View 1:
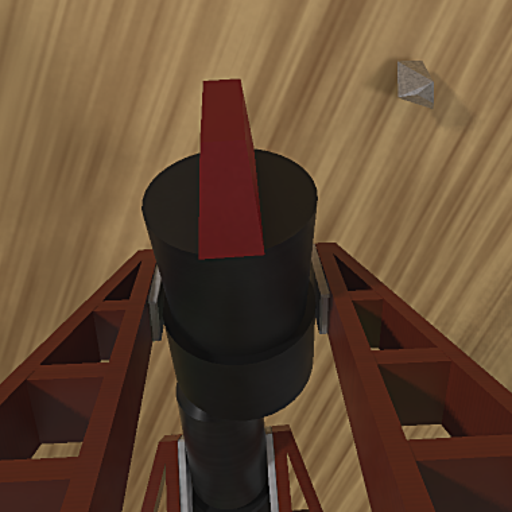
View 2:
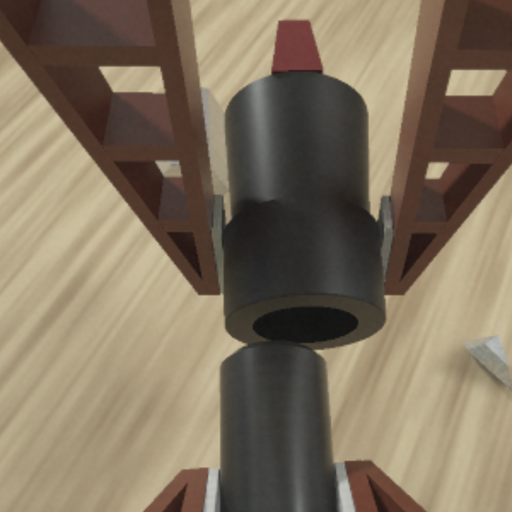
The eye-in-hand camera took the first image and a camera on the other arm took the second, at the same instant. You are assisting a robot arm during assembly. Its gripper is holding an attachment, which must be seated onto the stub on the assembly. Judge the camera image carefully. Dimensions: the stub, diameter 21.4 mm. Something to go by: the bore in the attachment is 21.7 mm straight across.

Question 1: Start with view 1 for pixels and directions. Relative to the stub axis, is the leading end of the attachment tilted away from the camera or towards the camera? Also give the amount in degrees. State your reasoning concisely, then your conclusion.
If it were straight, the attachment would be seen about 43° from end-on
It's seen about 36° from end-on
Its back end leans 43 - 36 = 7° towards the camera, so its leading end points away from the camera
Answer: away, 7°
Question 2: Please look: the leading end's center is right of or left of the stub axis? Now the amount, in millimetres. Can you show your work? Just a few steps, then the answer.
Leading end at (243, 355), stub at (218, 379)
Gap along the axis ≈ 7.4 mm
Pushed straight on, it lands at (245, 377)
Its miss has a component of 27.8 px right
Scale that way ≈ 4.07 px/mm
Offset = 27.8 / 4.07 = 6.8 mm
Answer: right, 6.8 mm
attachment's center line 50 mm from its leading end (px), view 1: (229, 189)
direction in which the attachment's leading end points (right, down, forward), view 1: [0.04, 0.80, 0.60]
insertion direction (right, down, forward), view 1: [0.05, 0.87, 0.49]
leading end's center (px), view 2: (305, 326)
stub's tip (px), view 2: (273, 360)
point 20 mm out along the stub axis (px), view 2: (270, 274)
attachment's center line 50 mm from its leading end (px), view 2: (296, 117)
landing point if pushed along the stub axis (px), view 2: (307, 358)
